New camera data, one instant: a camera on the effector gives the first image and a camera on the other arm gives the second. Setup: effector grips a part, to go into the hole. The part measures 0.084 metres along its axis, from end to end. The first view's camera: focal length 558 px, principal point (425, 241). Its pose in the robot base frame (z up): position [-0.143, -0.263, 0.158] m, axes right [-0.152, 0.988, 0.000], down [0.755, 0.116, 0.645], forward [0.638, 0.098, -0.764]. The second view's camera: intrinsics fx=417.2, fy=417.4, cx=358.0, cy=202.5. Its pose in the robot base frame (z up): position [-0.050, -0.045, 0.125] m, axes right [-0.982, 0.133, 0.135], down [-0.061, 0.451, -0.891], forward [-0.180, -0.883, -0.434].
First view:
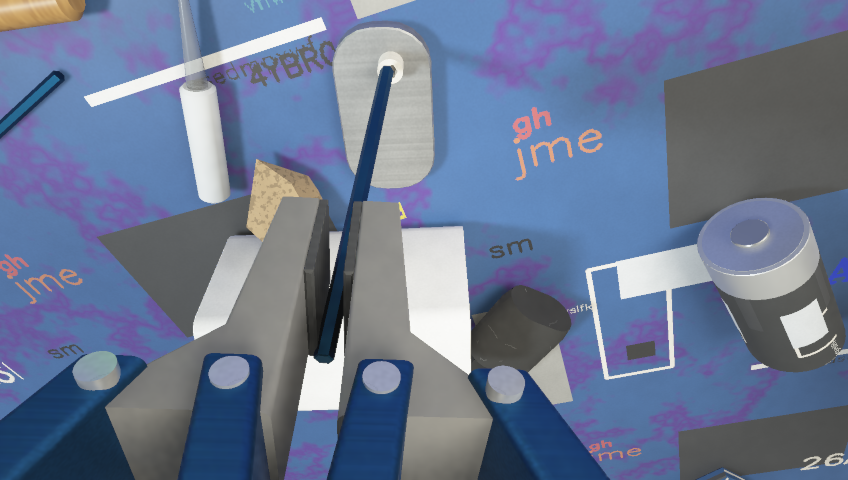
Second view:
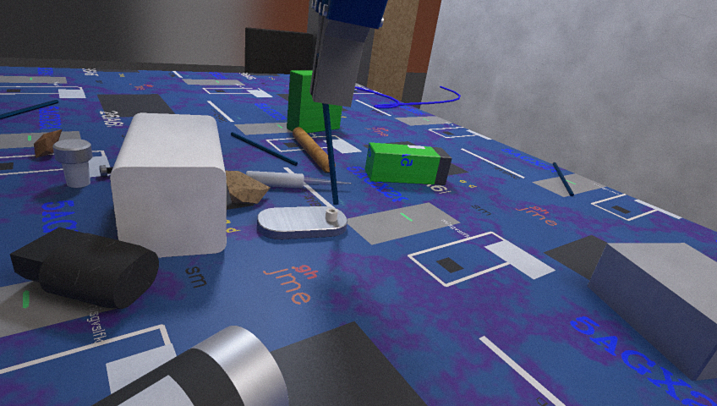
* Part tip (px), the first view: (387, 70)
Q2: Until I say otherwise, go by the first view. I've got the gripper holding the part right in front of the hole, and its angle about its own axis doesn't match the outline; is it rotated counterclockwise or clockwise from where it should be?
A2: It's rotated 7° clockwise from where it should be.
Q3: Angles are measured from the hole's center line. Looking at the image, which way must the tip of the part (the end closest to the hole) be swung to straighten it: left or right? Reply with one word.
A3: left
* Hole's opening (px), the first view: (390, 71)
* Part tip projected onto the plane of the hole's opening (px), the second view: (335, 210)
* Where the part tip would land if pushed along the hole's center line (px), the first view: (387, 64)
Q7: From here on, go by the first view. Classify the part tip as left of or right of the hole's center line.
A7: Left
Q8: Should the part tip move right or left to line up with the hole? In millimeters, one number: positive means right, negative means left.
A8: +1
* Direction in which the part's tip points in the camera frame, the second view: [0.07, 0.91, 0.41]
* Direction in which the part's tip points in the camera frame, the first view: [0.09, -0.78, 0.62]
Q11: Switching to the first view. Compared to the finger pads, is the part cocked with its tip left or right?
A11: Right
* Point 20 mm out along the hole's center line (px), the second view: (335, 179)
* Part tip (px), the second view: (336, 204)
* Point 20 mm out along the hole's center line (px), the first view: (386, 105)
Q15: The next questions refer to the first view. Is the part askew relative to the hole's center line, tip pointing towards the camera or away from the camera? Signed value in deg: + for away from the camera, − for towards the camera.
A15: -12
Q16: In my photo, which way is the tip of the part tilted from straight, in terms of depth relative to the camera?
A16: Toward the camera
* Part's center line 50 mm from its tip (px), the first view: (356, 210)
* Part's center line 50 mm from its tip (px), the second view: (327, 120)
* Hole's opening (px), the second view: (332, 210)
